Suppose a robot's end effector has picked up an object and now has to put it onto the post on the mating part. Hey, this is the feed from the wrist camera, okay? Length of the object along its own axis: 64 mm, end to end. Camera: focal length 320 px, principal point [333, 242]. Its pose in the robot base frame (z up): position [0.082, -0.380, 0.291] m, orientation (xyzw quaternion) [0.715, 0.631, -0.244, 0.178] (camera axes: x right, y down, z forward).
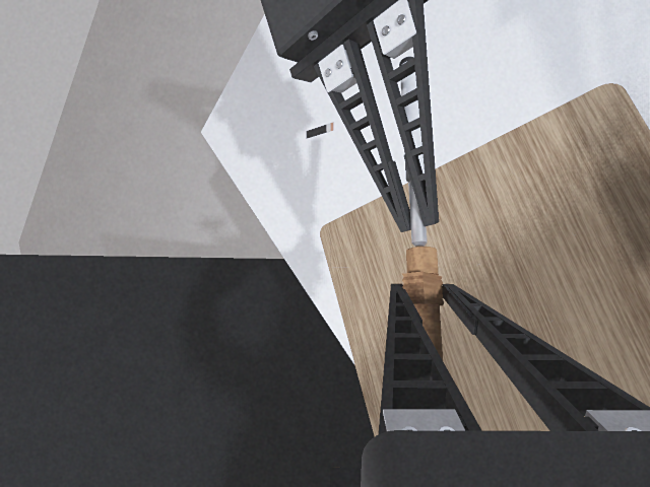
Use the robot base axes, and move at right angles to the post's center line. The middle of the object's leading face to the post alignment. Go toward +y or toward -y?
-y
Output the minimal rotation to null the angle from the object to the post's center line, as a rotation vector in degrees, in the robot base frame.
[0, 0, 1]
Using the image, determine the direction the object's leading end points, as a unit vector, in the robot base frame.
[-0.99, 0.01, -0.16]
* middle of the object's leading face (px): [421, 249]
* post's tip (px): [419, 246]
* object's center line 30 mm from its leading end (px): [424, 311]
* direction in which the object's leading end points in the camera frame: [0.02, -0.97, 0.25]
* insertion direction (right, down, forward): [0.01, -0.97, 0.25]
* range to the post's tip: 16.9 cm
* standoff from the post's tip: 2.5 mm
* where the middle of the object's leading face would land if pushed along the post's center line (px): [420, 245]
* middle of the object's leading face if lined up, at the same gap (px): [420, 250]
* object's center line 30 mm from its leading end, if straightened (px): [425, 311]
